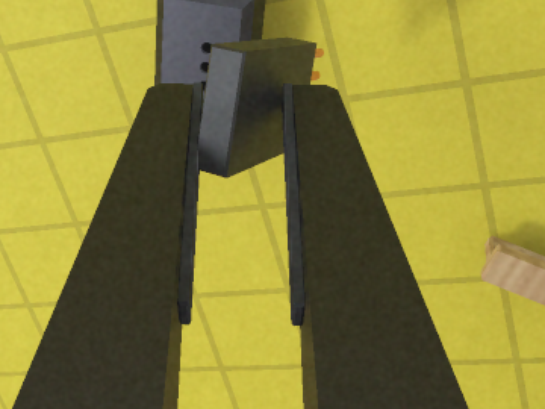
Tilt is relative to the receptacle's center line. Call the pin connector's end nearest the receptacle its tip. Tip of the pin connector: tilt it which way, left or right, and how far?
20° to the left
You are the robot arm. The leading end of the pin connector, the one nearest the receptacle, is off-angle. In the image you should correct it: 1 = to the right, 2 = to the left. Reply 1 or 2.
2
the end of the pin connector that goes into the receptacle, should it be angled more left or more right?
left
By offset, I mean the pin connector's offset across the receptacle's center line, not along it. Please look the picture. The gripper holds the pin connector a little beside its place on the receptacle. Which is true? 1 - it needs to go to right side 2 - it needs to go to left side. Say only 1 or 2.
2
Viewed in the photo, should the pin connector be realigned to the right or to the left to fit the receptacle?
Left
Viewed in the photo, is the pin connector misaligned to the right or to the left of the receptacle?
Right
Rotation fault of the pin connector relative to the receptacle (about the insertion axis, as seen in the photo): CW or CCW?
CCW
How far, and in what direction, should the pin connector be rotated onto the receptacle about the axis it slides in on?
2 degrees clockwise
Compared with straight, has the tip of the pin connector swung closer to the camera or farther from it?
farther
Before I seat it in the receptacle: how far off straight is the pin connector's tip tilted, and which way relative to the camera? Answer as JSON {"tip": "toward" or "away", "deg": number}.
{"tip": "away", "deg": 15}
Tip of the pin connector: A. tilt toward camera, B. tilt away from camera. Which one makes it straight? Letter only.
A
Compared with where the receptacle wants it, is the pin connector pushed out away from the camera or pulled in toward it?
Pulled in
